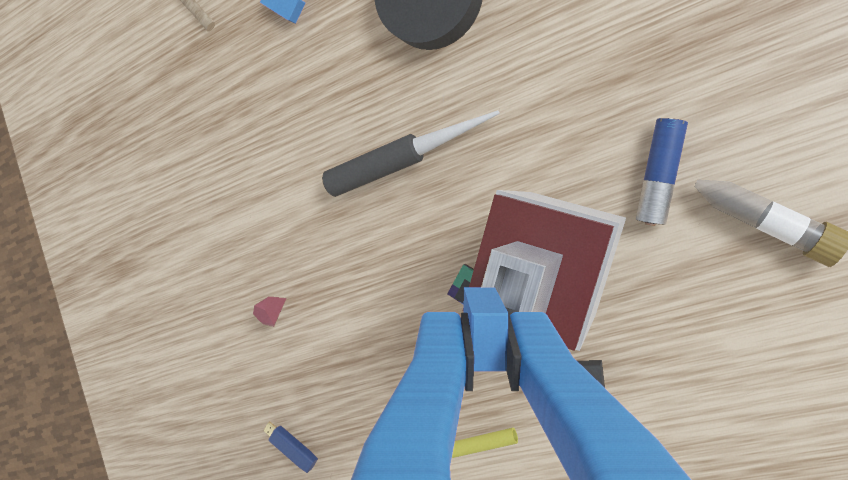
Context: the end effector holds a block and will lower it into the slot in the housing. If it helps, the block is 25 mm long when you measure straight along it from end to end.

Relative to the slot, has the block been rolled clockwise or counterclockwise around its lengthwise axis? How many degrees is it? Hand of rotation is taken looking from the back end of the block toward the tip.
counterclockwise, 14°
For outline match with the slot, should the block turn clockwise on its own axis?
yes
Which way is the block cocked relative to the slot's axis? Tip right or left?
left
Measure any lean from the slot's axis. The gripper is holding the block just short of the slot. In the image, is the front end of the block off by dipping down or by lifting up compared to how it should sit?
up
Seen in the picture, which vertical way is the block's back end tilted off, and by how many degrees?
Down, 6°
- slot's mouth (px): [508, 292]
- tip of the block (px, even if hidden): [478, 312]
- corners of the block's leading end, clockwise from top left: [465, 288], [492, 288], [491, 335], [465, 335]
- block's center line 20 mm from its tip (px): [487, 336]
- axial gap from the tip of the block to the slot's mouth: 35.5 mm
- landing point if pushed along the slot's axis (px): [508, 292]
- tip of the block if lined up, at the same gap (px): [478, 312]
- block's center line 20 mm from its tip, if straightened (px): [456, 327]
